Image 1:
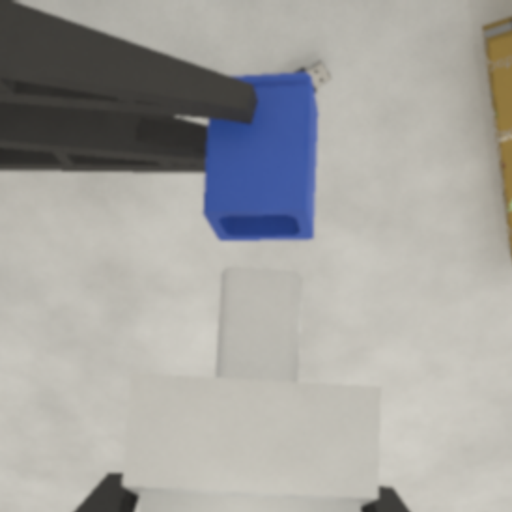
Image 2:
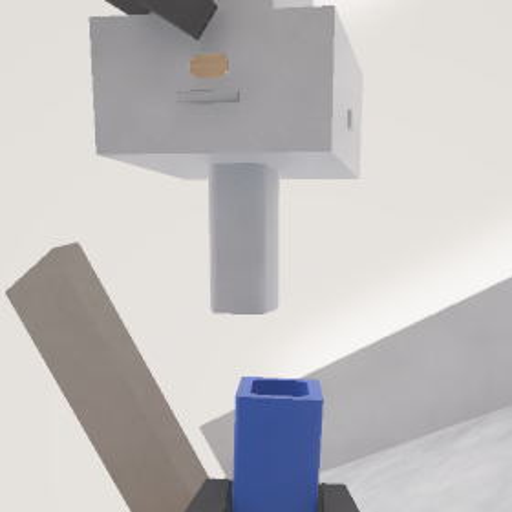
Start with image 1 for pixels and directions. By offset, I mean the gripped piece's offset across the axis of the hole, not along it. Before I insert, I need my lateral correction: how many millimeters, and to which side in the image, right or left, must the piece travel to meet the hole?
1 mm, left

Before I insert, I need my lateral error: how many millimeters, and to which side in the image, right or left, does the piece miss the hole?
1 mm, right

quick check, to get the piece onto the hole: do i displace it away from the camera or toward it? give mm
away from the camera, 7 mm

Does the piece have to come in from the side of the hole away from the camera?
No

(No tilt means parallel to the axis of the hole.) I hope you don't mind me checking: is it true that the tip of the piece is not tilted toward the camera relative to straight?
Yes

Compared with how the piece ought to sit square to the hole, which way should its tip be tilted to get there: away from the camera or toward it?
Toward it

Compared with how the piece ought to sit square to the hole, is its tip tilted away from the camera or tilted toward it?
Away from the camera

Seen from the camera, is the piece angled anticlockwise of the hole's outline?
No

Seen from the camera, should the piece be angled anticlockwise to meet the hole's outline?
Yes

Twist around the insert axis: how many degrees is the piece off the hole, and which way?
11.1°, clockwise
